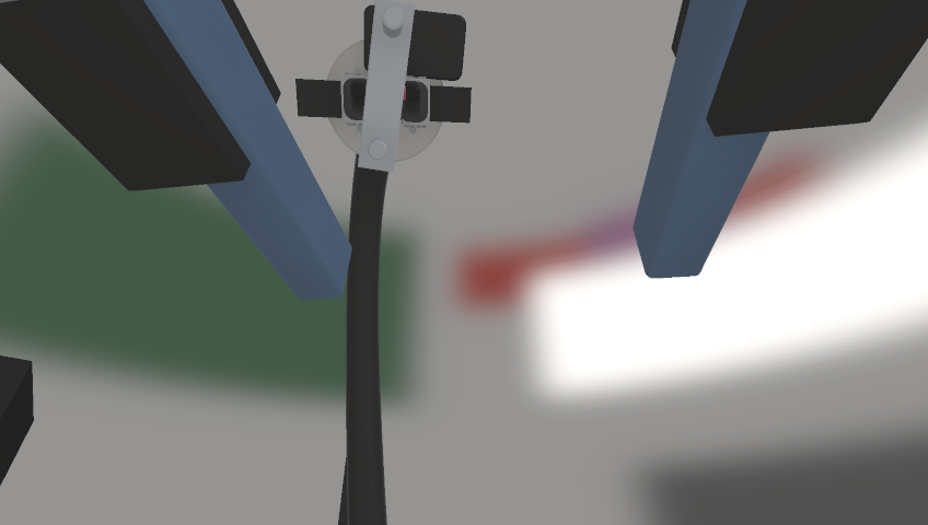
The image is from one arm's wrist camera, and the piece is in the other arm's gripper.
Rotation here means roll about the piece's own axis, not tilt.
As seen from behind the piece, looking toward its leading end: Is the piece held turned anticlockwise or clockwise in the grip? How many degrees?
Anticlockwise, 8 degrees
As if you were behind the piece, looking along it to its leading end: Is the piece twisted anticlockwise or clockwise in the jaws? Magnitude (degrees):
Anticlockwise, 8 degrees
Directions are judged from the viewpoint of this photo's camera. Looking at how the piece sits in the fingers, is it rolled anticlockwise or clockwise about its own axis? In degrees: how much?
Clockwise, 8 degrees
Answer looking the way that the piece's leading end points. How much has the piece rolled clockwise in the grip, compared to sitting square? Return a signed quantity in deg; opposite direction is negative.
-8
